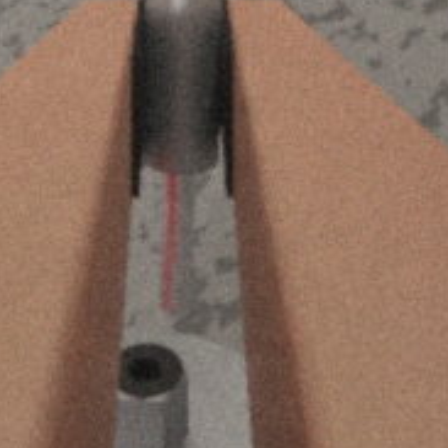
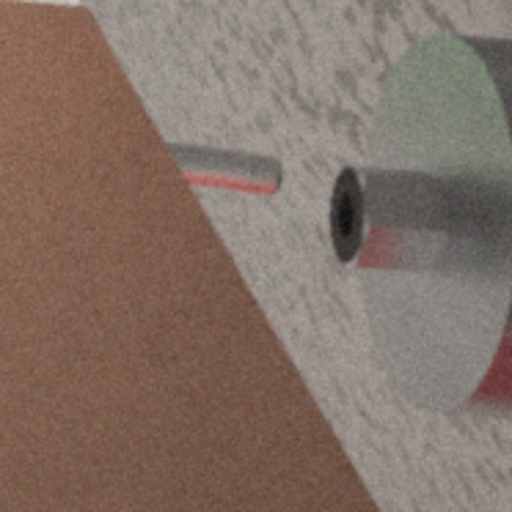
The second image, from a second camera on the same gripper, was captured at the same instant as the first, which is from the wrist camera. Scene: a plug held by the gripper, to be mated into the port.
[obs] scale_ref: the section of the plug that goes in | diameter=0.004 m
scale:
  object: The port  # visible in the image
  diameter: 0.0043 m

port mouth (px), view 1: (145, 369)
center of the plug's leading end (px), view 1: (174, 308)
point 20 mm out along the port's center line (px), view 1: (145, 207)
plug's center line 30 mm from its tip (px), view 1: (183, 58)
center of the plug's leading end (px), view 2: (278, 177)
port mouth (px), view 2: (346, 214)
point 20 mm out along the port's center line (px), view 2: (142, 199)
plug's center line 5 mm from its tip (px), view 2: (226, 170)
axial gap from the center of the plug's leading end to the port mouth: 7.5 mm
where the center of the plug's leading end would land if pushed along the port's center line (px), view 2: (354, 184)
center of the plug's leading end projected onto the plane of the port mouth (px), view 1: (174, 368)

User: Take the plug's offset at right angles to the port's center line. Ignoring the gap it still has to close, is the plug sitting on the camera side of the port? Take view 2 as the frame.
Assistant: Yes

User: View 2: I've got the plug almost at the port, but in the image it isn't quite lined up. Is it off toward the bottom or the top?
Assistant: top

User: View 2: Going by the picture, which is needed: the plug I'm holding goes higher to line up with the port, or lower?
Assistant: lower

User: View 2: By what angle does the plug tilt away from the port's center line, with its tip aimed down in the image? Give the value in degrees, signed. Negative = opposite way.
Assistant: 4

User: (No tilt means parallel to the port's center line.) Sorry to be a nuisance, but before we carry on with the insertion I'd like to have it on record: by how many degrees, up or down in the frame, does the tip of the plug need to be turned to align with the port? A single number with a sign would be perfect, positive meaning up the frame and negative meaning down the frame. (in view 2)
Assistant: +4°

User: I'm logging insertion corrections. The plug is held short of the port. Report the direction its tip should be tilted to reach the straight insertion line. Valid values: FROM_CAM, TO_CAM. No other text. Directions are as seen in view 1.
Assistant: FROM_CAM

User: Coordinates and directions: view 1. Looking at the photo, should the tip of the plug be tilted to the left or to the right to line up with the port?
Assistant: To the right.
